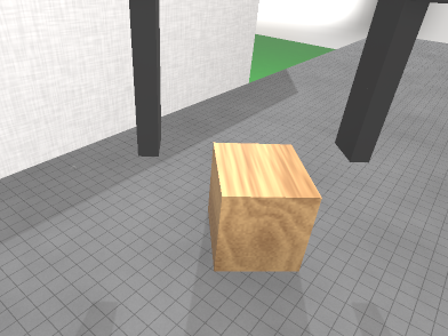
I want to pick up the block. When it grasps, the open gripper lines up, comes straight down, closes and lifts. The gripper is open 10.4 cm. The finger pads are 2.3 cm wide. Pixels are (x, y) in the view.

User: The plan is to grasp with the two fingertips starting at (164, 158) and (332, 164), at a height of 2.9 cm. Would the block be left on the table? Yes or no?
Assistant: Yes
